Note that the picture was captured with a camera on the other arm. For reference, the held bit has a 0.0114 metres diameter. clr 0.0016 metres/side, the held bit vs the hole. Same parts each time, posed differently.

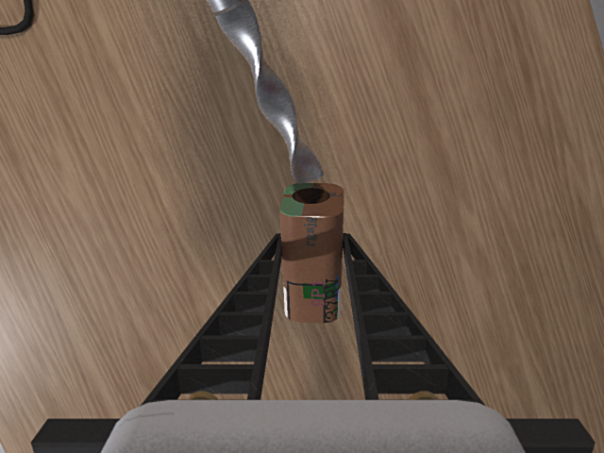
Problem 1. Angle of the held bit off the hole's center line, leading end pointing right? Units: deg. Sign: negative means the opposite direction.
21
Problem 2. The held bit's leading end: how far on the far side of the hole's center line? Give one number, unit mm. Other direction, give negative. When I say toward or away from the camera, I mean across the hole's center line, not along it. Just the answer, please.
1.6
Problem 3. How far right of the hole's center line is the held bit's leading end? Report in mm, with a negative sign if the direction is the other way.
-0.4
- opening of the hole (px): [311, 195]
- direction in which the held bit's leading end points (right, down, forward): [0.36, 0.73, 0.58]

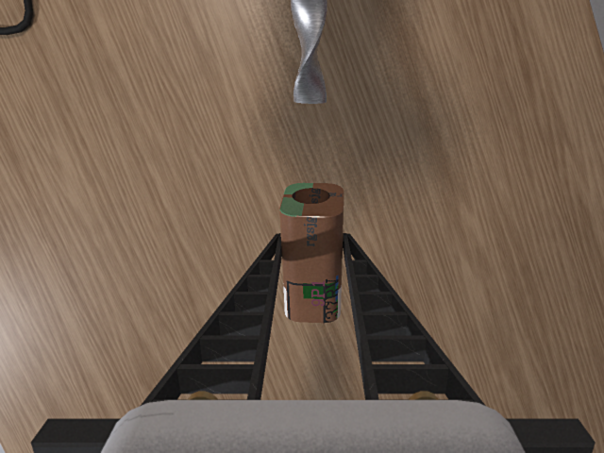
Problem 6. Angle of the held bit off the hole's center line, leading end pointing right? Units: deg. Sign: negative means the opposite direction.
0
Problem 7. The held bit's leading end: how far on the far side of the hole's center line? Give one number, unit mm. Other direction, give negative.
0.0
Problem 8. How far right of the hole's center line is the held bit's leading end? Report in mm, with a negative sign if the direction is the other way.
0.0
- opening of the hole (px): [311, 195]
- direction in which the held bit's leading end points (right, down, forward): [0.01, 0.87, 0.49]

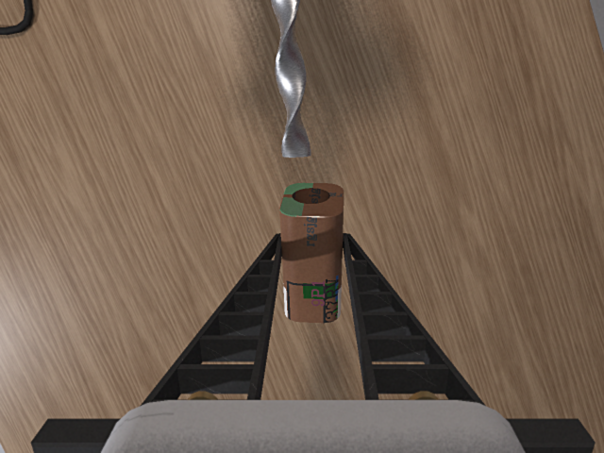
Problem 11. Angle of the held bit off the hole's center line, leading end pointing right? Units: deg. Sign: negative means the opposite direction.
3
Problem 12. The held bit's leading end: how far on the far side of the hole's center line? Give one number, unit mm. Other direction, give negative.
12.3
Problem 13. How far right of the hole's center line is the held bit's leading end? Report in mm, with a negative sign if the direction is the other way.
-5.3
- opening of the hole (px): [311, 195]
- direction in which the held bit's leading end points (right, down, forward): [0.06, 0.93, 0.36]
